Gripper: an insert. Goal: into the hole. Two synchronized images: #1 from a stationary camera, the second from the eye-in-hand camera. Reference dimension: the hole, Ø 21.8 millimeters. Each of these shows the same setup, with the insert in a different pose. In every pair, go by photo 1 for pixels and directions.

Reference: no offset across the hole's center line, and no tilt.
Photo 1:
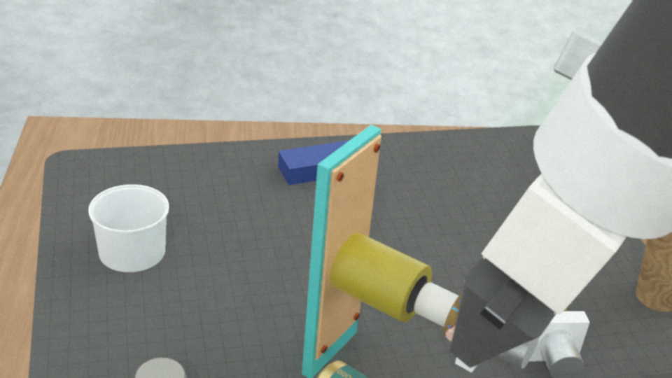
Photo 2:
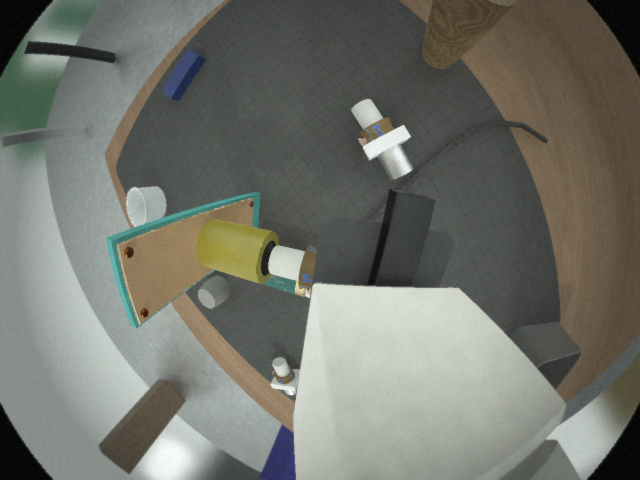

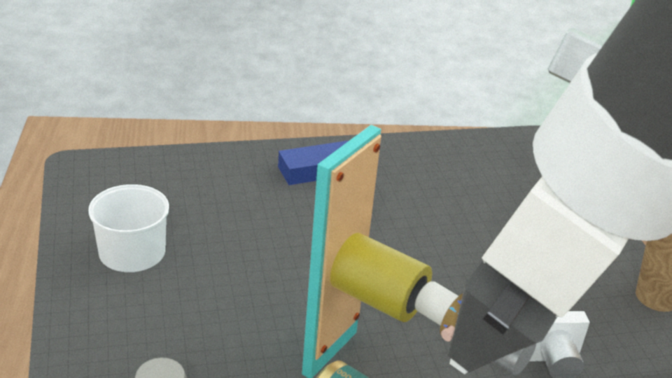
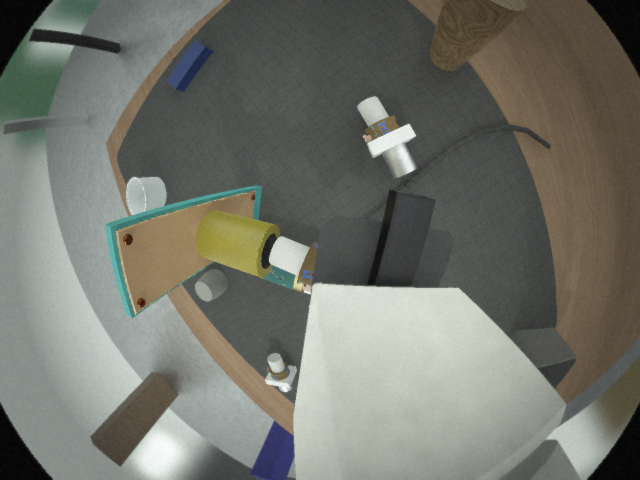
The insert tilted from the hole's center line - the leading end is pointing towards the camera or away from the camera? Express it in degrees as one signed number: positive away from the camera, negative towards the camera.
6.0
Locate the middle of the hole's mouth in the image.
(416, 294)
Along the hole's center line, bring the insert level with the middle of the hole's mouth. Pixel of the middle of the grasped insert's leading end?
(418, 292)
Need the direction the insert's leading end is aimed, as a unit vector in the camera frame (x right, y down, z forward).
[-0.74, -0.43, 0.52]
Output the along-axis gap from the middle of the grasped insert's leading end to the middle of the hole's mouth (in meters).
0.0042
